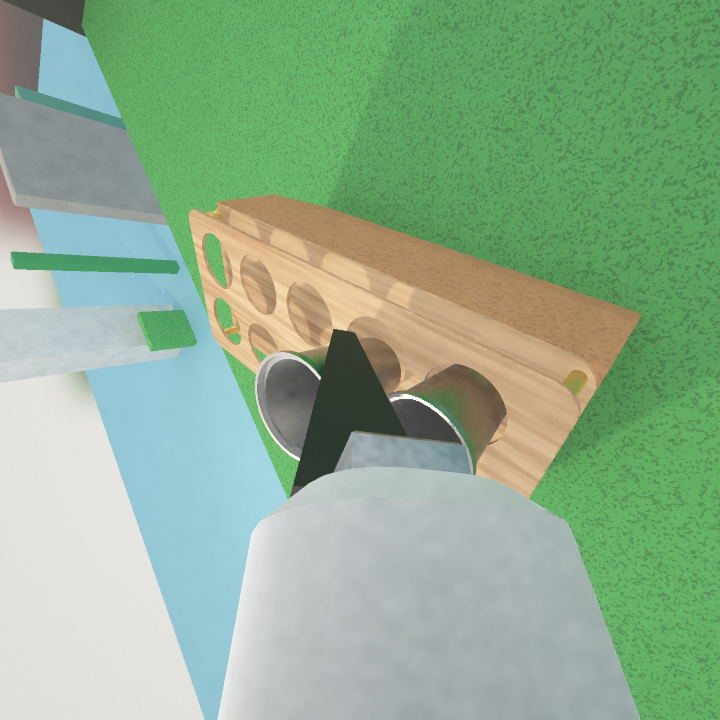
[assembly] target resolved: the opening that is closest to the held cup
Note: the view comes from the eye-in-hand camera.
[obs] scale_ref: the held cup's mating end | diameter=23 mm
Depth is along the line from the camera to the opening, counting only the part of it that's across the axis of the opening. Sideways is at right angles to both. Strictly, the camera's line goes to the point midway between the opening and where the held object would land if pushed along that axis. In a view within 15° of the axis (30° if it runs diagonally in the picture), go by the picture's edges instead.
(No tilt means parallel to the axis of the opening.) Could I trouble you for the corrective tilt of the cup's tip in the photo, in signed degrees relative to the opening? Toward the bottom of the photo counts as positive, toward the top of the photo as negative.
-3°
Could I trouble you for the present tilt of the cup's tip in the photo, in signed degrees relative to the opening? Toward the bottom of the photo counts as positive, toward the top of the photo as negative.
+3°
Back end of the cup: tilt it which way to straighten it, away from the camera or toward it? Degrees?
Away from the camera, 11°
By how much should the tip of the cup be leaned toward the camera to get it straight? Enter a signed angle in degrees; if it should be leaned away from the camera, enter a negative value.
11°
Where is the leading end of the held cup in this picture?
(374, 367)
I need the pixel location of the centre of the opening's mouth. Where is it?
(373, 354)
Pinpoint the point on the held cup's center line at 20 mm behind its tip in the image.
(340, 385)
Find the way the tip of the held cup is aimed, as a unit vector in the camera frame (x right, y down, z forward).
[0.59, -0.28, 0.76]
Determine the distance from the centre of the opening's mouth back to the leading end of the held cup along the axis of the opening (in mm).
5
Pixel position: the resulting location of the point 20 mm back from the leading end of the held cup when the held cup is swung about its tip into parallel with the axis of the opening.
(335, 391)
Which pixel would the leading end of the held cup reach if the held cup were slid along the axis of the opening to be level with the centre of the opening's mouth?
(382, 362)
